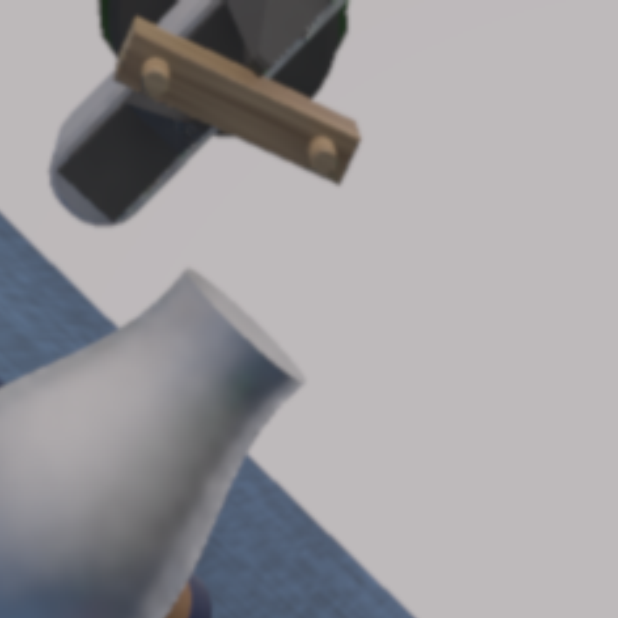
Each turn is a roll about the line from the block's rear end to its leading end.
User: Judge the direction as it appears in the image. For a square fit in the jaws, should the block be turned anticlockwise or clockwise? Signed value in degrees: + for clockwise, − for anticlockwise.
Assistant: 19
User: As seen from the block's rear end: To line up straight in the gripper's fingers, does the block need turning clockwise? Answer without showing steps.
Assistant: no
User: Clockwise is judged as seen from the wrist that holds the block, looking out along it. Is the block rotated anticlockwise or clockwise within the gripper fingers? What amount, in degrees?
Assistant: 19 deg clockwise
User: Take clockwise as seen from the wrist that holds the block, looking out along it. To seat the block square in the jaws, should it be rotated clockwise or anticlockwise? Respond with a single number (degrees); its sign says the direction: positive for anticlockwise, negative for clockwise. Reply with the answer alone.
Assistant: 19
